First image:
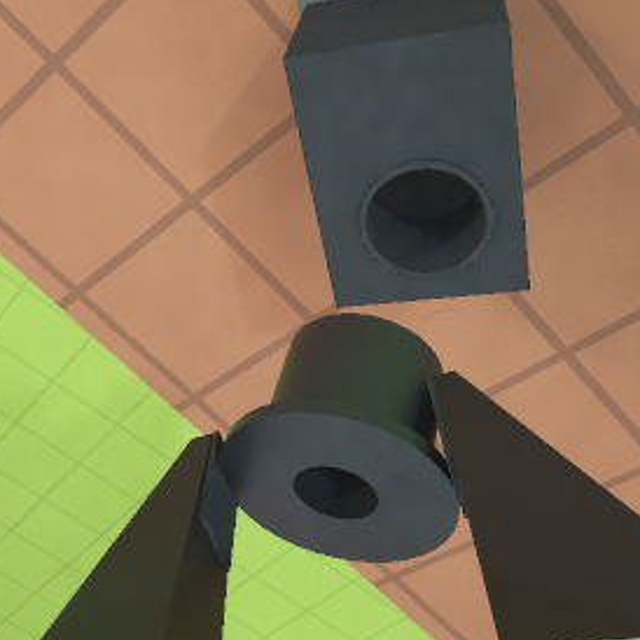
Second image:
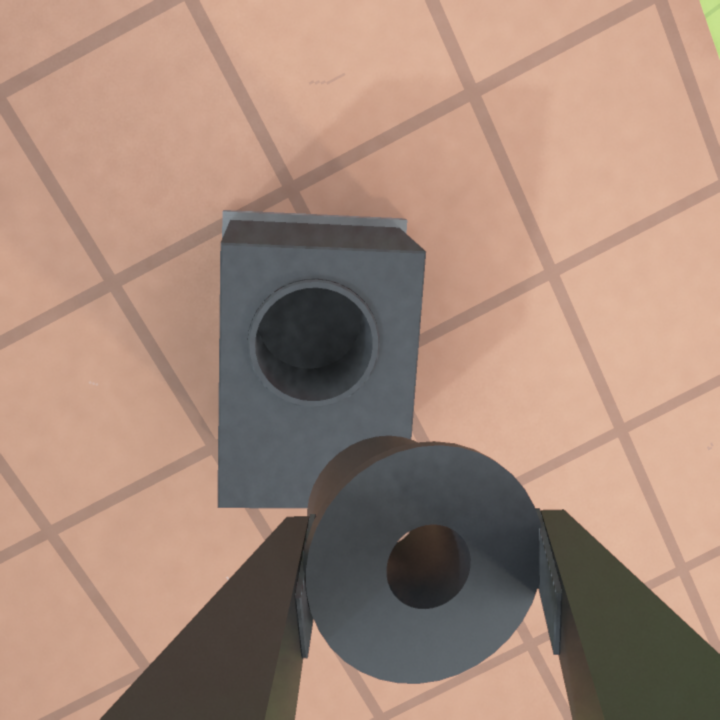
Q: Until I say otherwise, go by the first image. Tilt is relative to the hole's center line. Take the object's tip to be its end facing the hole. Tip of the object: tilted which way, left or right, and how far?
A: 7° to the right

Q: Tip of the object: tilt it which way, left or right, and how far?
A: 7° to the left

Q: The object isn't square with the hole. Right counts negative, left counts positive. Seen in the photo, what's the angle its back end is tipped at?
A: 7°

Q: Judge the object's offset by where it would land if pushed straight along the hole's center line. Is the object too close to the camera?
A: Yes.

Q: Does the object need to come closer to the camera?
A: No.

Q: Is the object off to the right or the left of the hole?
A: It's off to the left.

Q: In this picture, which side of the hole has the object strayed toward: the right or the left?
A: It has strayed toward the left.

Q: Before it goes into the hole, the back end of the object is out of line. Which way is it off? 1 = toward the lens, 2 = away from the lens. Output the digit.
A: 2

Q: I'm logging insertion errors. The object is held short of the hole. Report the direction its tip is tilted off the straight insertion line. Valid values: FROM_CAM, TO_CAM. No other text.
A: TO_CAM
